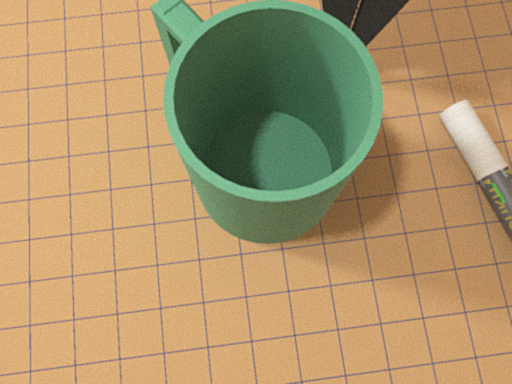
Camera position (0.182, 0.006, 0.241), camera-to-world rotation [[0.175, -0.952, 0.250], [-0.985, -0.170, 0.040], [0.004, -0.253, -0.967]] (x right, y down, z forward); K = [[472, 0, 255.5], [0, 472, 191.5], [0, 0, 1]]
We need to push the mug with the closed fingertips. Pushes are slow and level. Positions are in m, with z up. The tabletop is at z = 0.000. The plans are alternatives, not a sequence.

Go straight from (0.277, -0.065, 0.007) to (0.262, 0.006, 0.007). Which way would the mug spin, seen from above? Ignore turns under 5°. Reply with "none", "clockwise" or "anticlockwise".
none

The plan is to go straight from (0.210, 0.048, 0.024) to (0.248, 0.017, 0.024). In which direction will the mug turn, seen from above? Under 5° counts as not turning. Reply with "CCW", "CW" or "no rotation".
CCW

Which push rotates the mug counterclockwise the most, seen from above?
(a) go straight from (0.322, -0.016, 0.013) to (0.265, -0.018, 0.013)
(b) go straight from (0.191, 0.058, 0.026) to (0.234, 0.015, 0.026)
(b)
